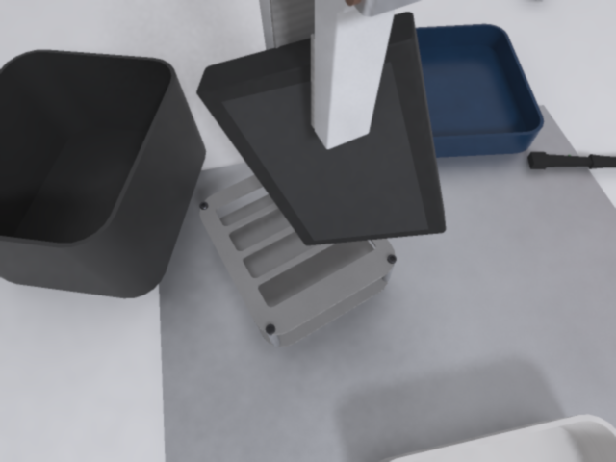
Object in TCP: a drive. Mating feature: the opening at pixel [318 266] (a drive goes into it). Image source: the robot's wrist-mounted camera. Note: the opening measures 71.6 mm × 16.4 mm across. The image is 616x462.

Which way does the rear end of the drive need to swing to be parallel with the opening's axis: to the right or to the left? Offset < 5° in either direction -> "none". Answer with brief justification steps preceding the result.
Lower end at [371, 227]
50 mm back along its center line: [342, 161]
If it were straight, that would be at [383, 164]
The difference has a component of 40.3 px to the left
At about 2.56 px/mm, that's 40.3 / 2.56 = 15.7 mm
Its rear end leans asin(15.7 / 50) = 18° that way, so its lower end points to the right
=> right
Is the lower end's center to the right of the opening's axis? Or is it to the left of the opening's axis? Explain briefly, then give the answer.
Lower end at [371, 227], opening at [318, 266]
Gap along the axis ≈ 38.9 mm
Pushed straight in, it lands at [365, 260]
Its miss has a component of 46.7 px to the right
Scale that way ≈ 1.74 px/mm
Offset = 46.7 / 1.74 = 26.8 mm
=> right
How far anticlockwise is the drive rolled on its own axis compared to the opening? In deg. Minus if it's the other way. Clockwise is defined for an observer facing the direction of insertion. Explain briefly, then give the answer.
Across its lower end, its midline runs from [306, 234] to [444, 220]
Matched to the opening, that would run from [314, 267] to [427, 188]
So it's rolled about 35° clockwise
=> -35
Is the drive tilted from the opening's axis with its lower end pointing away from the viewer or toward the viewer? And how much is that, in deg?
toward, 3°
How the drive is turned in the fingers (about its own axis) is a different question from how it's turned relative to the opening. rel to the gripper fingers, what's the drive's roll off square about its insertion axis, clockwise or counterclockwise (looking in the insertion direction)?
clockwise
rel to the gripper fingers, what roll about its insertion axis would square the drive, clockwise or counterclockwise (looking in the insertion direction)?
counterclockwise
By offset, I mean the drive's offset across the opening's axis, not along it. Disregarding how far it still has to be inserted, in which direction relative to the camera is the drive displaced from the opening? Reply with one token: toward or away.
away
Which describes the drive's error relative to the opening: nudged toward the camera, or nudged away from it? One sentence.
It's nudged away from the camera.
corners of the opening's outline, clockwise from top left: [255, 285], [362, 227], [377, 248], [269, 309]
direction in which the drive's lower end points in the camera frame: [0.33, 0.53, 0.78]
